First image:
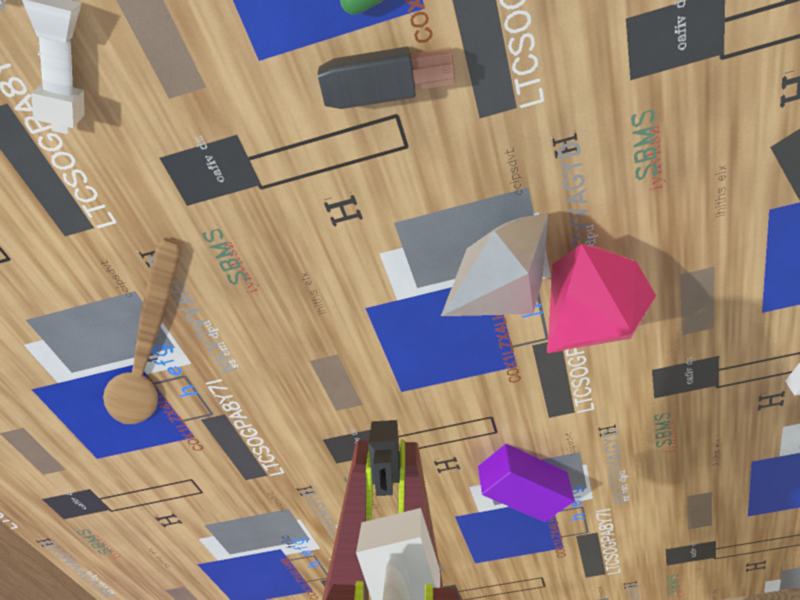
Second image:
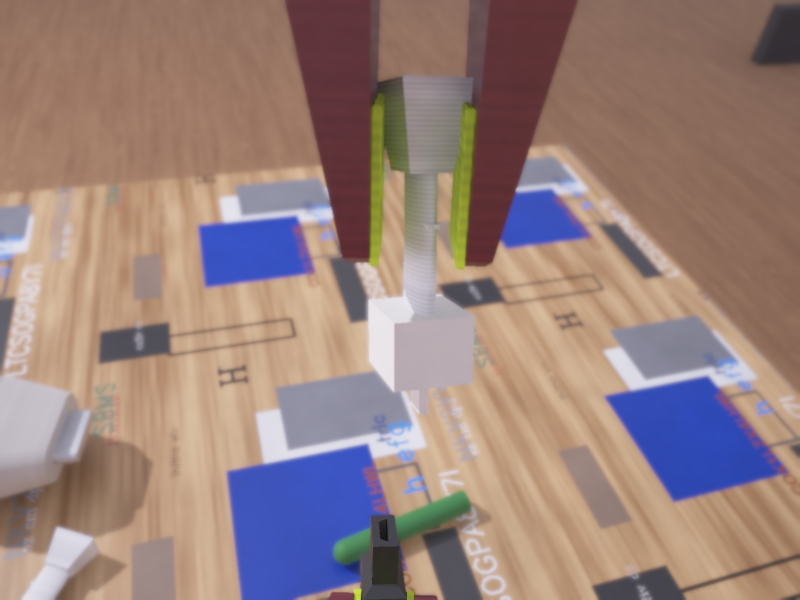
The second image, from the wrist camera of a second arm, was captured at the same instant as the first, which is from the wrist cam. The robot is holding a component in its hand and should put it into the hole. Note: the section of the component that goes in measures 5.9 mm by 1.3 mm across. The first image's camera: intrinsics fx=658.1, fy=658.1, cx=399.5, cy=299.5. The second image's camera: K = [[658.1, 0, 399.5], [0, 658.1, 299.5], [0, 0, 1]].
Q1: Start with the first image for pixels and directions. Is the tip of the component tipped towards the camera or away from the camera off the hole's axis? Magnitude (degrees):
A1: 1 degree away
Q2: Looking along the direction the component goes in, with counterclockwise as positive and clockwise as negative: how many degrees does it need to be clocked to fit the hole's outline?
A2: -12°
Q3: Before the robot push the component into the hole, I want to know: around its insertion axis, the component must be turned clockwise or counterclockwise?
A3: Clockwise
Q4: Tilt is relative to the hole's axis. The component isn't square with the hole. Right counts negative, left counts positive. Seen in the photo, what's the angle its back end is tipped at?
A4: 2°
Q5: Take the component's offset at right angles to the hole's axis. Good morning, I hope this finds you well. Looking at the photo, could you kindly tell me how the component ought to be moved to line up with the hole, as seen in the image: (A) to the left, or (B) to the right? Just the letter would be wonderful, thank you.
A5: A
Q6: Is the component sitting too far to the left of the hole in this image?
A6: No
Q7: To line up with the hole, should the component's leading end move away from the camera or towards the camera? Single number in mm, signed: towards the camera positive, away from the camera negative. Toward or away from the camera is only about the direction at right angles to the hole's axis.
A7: -0.5
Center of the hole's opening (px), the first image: (383, 479)
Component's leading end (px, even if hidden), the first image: (402, 529)
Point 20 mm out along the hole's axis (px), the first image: (379, 525)
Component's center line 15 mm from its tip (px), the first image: (399, 572)
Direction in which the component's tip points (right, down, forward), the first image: [0.04, -0.20, 0.98]
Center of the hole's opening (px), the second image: (384, 530)
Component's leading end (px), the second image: (418, 408)
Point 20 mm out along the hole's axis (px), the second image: (387, 420)
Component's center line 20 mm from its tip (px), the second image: (419, 285)
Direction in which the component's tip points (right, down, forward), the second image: [0.00, 0.97, 0.25]
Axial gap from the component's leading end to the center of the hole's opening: 22.2 mm
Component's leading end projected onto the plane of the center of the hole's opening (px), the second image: (412, 529)
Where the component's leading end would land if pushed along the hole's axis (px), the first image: (402, 478)
